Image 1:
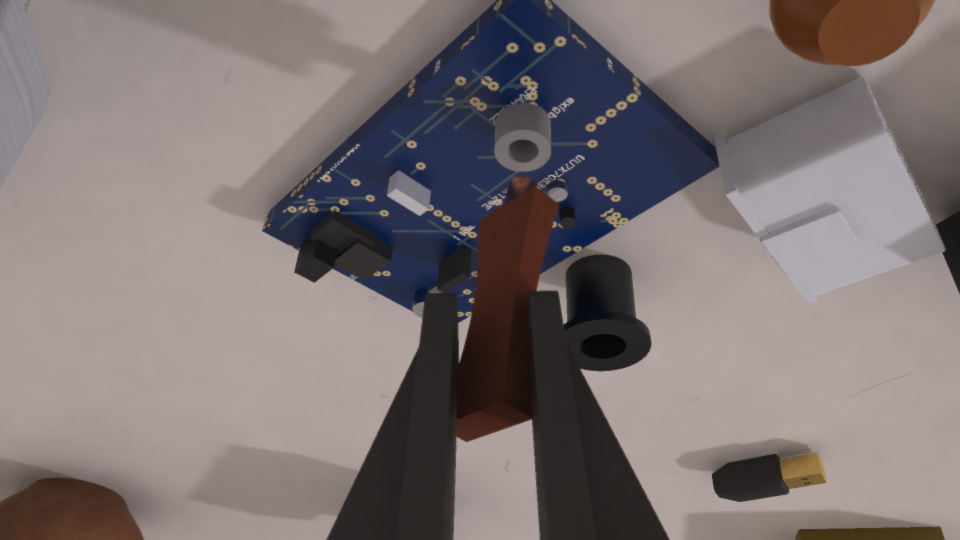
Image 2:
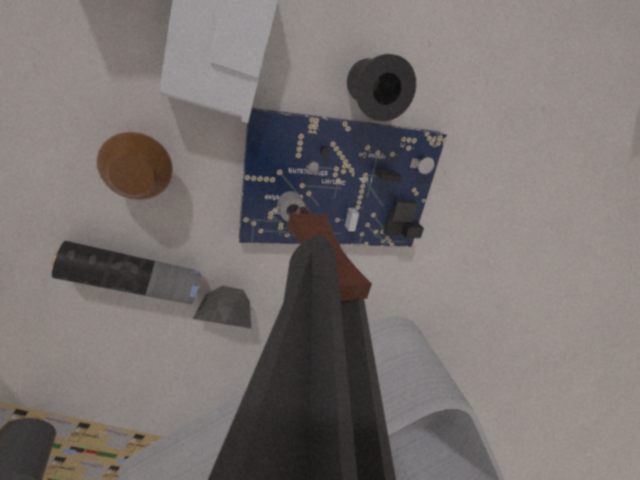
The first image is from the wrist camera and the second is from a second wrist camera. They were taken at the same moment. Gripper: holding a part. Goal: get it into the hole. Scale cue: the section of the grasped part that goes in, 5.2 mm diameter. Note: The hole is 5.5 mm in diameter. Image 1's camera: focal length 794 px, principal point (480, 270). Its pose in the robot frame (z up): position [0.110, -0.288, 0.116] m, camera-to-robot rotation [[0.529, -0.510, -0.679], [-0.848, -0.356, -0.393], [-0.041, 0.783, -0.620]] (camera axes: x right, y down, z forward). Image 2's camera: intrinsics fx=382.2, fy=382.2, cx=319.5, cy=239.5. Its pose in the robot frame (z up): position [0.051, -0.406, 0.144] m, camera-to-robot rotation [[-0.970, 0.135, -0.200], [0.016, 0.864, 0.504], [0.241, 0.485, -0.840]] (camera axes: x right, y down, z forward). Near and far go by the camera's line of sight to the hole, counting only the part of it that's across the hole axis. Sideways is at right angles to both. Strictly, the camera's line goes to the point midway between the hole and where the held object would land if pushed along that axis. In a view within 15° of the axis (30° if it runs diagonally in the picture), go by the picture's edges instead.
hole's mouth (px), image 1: (522, 151)
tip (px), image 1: (522, 186)
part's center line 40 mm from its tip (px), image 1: (490, 386)
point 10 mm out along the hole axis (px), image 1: (522, 192)
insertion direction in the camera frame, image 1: [0.04, -0.78, 0.62]
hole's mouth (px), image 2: (293, 210)
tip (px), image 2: (302, 212)
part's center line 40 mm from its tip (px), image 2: (340, 279)
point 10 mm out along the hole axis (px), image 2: (298, 222)
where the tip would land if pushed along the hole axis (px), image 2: (299, 206)
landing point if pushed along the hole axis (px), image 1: (522, 163)
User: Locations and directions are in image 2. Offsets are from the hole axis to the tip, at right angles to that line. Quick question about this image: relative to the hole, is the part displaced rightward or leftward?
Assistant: It's displaced rightward.
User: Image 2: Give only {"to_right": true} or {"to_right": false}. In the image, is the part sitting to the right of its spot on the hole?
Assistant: {"to_right": true}
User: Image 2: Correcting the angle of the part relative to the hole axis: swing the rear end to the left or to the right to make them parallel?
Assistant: left
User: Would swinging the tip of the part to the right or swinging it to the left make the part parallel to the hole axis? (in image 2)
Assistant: right
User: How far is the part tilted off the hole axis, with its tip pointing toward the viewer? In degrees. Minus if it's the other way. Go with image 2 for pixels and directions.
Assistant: 6
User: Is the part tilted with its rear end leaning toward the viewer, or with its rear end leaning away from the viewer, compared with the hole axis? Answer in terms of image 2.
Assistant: away
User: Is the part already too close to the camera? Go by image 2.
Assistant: Yes
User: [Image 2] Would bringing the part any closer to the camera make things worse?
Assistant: Yes
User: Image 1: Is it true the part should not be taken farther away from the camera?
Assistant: Yes
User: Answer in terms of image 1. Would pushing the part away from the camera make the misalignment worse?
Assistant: Yes
